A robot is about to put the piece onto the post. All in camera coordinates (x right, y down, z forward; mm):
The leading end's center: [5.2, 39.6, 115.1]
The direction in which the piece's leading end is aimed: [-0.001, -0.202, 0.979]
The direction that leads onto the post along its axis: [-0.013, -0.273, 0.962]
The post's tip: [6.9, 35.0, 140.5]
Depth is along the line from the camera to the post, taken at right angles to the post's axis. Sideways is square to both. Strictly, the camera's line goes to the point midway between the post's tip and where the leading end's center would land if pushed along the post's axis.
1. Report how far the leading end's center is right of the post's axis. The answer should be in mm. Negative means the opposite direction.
-1.8

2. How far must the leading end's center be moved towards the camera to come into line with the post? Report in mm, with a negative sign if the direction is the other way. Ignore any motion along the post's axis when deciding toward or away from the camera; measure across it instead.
-2.8

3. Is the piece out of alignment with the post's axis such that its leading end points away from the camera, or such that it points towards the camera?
away

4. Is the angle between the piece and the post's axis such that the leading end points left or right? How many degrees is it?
0°
